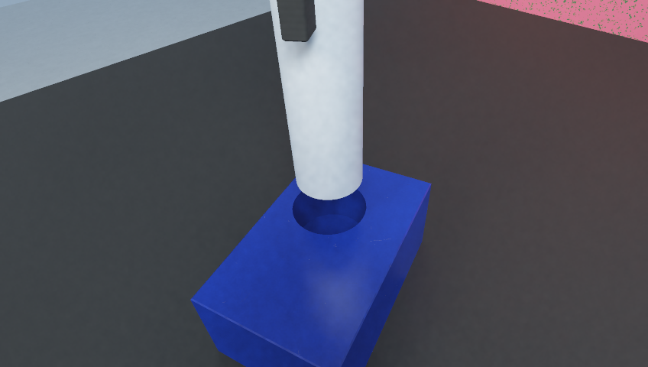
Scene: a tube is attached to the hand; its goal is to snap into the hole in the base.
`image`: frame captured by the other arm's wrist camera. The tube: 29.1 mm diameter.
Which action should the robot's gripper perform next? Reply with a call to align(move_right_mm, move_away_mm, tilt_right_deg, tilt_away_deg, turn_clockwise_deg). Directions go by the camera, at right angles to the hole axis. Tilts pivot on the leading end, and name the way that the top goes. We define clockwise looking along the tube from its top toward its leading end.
align(-1.1, -0.6, 0, 0, 0)
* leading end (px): [329, 176]
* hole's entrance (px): [329, 206]
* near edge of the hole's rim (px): [331, 234]
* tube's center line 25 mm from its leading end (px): [325, 129]
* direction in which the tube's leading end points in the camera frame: [0.06, 0.73, 0.68]
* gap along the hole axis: 18.0 mm
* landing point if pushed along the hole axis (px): [331, 205]
